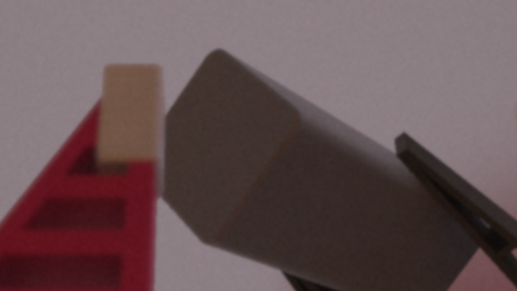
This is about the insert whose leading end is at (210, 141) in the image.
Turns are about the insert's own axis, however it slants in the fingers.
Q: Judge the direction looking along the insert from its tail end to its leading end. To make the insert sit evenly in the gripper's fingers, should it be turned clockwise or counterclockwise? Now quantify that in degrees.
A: 20° counterclockwise

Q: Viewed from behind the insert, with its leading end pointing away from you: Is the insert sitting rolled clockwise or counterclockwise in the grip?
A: Clockwise
